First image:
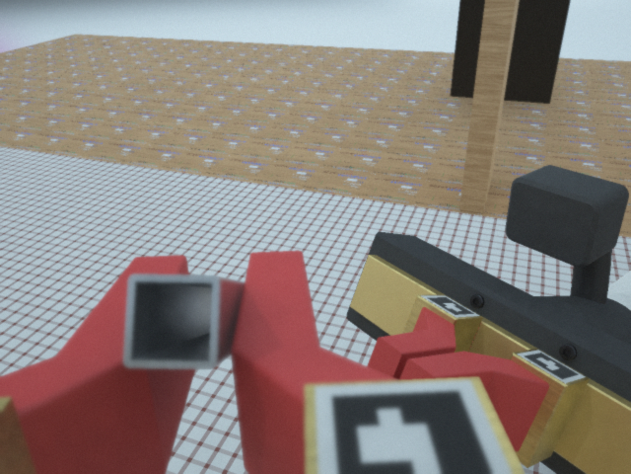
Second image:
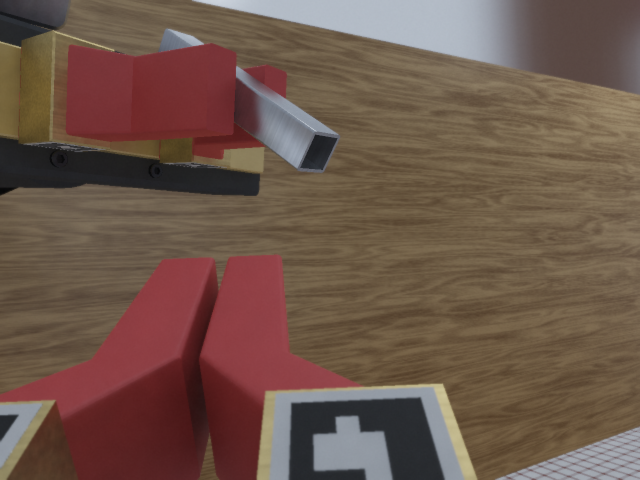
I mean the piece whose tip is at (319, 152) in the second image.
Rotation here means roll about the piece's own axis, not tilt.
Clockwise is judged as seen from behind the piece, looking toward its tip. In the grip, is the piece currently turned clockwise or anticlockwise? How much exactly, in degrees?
Clockwise, 3°
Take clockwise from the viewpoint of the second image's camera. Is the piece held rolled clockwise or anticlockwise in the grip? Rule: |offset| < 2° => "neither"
Anticlockwise
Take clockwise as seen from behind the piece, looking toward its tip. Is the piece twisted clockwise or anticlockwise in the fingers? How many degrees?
Clockwise, 3°
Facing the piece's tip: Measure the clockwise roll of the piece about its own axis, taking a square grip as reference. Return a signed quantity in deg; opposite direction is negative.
-3
